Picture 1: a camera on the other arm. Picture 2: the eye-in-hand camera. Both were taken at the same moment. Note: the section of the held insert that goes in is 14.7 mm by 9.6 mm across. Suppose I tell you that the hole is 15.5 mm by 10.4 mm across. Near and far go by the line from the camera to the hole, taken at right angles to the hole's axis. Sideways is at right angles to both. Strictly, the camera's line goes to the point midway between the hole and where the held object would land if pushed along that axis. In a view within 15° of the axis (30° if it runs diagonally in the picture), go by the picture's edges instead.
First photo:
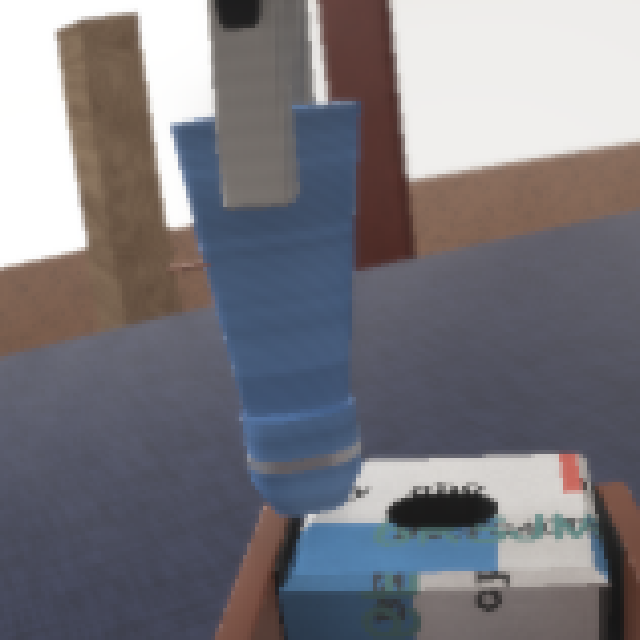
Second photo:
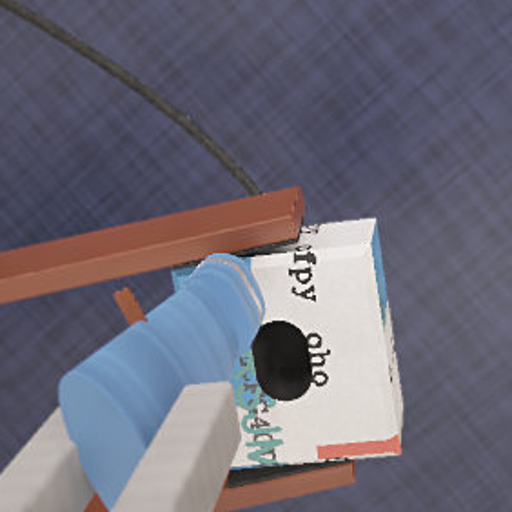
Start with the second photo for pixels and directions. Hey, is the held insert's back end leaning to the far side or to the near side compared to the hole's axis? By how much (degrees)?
near side, 1°
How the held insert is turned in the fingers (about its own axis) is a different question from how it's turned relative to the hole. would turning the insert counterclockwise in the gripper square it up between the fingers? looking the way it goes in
no
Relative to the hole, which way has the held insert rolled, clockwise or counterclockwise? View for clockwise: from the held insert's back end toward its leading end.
counterclockwise
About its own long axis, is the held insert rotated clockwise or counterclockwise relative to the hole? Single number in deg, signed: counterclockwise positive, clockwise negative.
20
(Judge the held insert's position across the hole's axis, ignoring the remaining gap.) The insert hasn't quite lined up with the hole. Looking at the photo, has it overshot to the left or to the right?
It has overshot to the left.
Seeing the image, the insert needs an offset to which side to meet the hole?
The right
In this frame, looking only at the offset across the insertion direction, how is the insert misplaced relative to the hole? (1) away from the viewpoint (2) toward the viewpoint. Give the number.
2
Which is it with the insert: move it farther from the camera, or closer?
Move it farther from the camera, 11 mm.
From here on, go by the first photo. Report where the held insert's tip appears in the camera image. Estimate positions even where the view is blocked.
[311, 503]
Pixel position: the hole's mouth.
[442, 510]
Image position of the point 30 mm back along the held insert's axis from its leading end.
[283, 283]
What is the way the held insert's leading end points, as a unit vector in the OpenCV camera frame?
[0.06, 0.95, 0.30]
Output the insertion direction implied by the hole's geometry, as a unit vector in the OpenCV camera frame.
[0.05, 0.95, 0.30]
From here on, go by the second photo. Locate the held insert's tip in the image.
[237, 283]
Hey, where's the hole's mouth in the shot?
[282, 361]
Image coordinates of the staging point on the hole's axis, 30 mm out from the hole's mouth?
[242, 466]
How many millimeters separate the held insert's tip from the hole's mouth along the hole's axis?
4 mm
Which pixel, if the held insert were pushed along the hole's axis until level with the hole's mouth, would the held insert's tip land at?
[242, 274]
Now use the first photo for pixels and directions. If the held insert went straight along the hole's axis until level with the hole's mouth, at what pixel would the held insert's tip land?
[314, 529]
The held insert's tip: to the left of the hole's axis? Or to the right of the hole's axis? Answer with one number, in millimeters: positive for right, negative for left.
-17
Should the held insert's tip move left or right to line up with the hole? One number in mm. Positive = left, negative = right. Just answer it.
-17
